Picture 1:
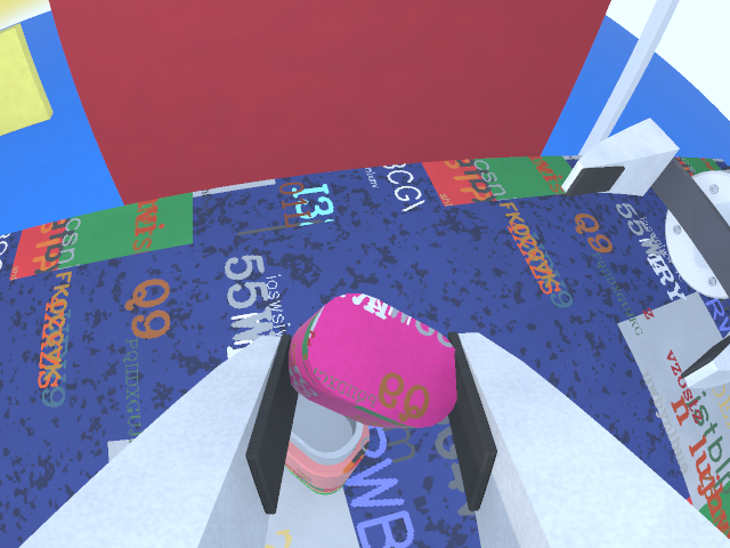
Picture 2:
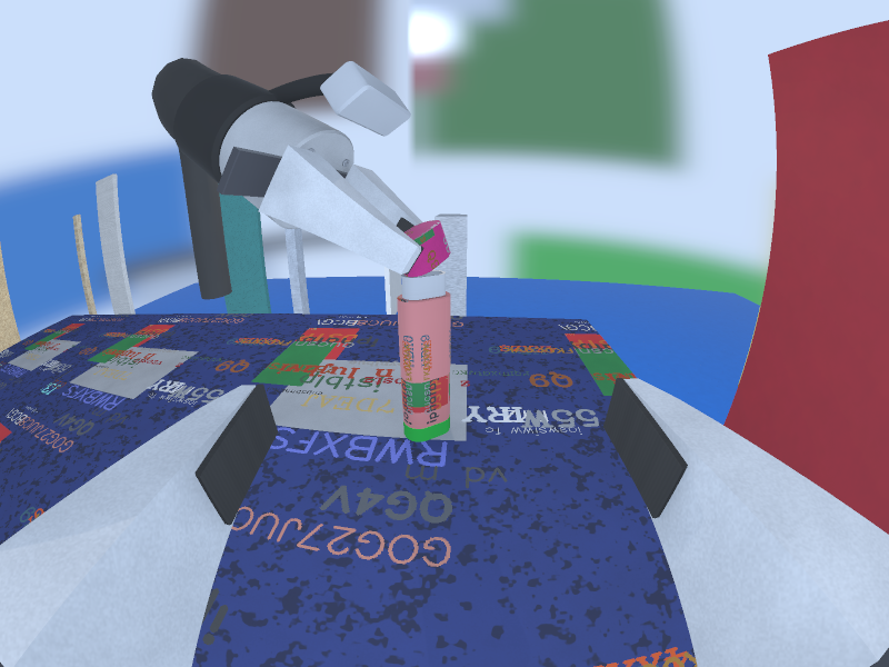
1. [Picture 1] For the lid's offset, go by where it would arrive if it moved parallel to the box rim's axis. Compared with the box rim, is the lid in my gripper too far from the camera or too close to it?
It's too far from the camera.

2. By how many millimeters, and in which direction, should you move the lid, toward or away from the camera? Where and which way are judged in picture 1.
6.3 mm toward the camera

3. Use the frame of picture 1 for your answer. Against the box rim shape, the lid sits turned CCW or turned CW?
CCW

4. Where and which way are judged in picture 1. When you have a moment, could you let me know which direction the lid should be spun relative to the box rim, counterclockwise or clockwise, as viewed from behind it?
Clockwise

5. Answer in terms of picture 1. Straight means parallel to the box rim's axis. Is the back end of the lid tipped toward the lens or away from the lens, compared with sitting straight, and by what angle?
Toward the lens, 12°

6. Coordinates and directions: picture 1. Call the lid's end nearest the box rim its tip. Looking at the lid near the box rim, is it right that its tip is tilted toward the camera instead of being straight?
No

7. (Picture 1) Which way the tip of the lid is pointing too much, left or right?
It points too much to the left.

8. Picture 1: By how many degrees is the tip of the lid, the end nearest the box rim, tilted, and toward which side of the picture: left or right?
17° to the left

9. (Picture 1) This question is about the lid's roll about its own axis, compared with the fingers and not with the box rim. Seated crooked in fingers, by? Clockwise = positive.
+23°

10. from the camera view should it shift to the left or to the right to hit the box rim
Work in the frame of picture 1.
to the left
